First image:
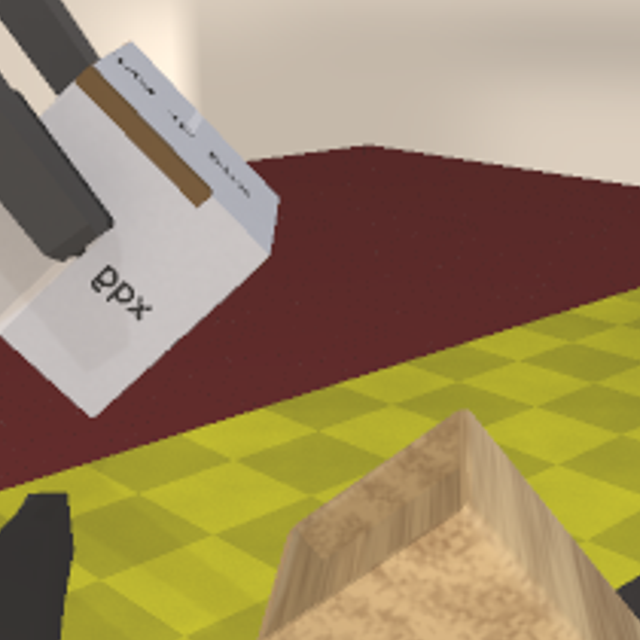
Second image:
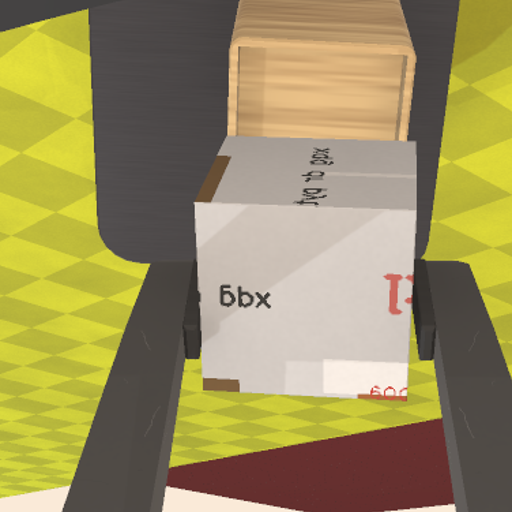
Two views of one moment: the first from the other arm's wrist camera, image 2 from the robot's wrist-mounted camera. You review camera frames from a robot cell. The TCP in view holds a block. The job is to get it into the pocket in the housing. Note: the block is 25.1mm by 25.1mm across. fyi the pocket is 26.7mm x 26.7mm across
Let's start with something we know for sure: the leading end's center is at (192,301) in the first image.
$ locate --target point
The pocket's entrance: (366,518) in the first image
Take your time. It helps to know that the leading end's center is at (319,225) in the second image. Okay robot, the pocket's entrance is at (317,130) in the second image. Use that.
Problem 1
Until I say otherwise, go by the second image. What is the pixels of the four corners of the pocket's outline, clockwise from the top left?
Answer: (238,46), (407,55), (391,208), (234,200)
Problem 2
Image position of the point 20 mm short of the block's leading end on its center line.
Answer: (306,291)
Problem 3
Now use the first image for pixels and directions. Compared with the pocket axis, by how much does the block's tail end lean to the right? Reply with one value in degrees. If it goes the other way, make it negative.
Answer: -5
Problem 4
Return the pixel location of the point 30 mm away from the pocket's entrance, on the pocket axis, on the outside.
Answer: (196,322)
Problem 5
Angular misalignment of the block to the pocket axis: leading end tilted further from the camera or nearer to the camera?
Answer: further
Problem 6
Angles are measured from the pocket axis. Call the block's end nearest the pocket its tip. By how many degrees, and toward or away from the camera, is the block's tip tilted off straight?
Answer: 4 degrees, away from the camera.
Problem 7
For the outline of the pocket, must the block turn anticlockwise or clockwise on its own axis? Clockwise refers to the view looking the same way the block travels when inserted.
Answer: clockwise
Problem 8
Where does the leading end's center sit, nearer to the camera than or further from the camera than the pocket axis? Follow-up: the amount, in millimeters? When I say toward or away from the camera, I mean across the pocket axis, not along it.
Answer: 0 mm
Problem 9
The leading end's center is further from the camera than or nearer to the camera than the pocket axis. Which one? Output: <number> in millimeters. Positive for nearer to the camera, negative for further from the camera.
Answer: 0
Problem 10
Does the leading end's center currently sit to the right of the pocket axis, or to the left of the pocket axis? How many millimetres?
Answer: right, 1 mm
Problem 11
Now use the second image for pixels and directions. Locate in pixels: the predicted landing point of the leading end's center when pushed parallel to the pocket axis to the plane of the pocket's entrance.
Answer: (317,137)
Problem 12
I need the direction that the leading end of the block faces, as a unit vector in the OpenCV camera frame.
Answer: [0.11, -0.43, 0.89]
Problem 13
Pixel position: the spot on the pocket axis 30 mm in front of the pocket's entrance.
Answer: (320,211)
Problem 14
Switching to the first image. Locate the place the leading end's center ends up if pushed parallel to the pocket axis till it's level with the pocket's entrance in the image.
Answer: (374,513)
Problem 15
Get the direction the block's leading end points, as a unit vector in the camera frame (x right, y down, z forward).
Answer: [0.67, 0.67, 0.32]
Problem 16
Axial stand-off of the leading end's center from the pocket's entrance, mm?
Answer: 32 mm
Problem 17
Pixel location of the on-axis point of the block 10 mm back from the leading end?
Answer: (125,235)
